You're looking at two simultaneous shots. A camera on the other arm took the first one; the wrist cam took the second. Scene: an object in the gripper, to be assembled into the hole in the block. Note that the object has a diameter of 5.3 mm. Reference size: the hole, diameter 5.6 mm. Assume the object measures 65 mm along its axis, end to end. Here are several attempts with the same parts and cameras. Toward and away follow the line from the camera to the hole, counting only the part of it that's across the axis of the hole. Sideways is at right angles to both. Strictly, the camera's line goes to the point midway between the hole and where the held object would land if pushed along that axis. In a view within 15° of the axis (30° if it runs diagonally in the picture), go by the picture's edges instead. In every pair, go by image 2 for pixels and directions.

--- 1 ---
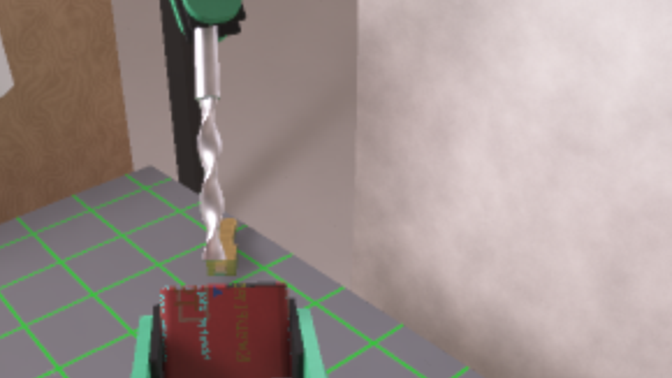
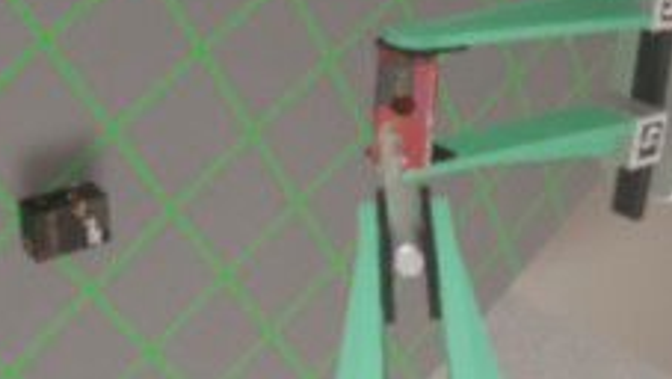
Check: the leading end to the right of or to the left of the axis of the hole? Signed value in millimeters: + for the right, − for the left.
-3.5

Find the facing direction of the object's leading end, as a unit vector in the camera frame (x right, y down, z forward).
[-0.07, -0.36, 0.93]

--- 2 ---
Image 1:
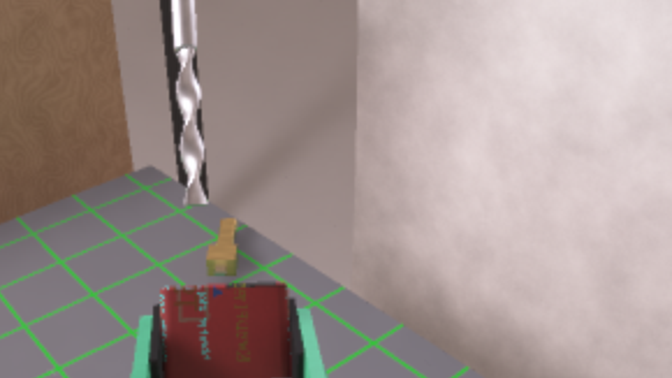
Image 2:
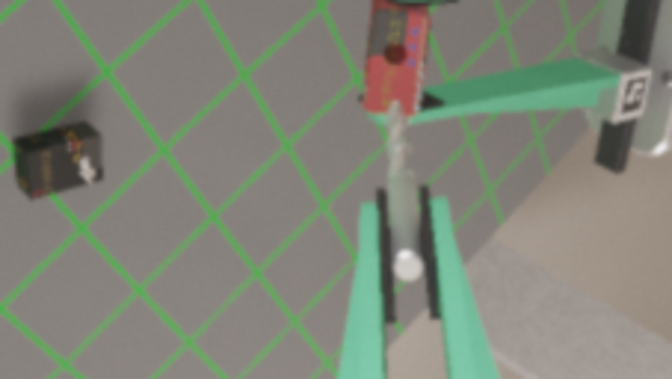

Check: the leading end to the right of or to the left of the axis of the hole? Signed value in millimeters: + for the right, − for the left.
-0.6

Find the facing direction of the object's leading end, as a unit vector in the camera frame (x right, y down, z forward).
[-0.04, -0.44, 0.90]

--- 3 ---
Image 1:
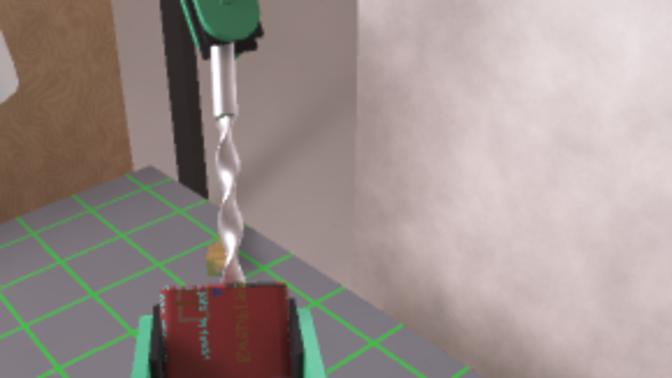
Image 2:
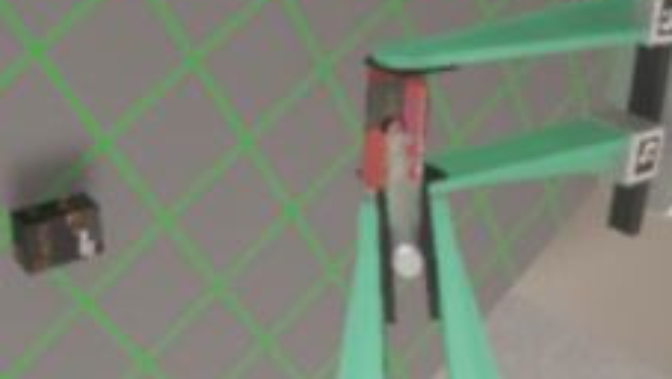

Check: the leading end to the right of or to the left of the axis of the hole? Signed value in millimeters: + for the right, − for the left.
1.0

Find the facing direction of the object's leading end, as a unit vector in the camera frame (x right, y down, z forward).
[-0.03, -0.36, 0.93]

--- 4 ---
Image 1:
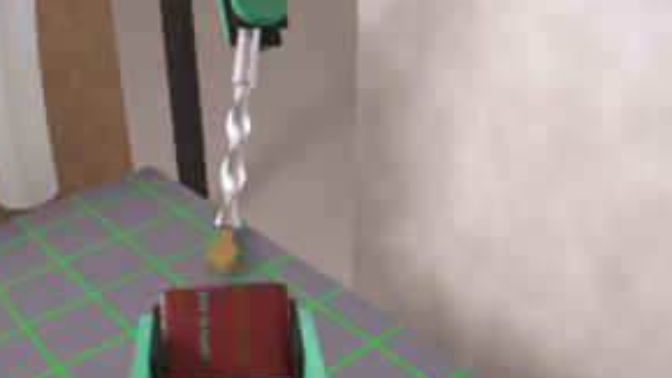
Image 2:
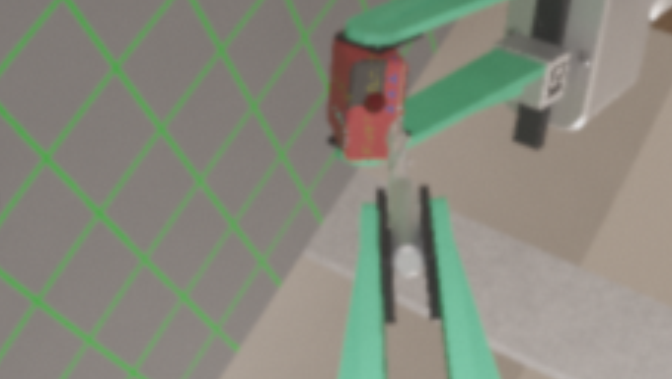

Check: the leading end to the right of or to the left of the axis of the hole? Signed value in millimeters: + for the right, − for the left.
1.3

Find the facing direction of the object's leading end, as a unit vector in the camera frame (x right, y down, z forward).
[-0.03, -0.36, 0.93]
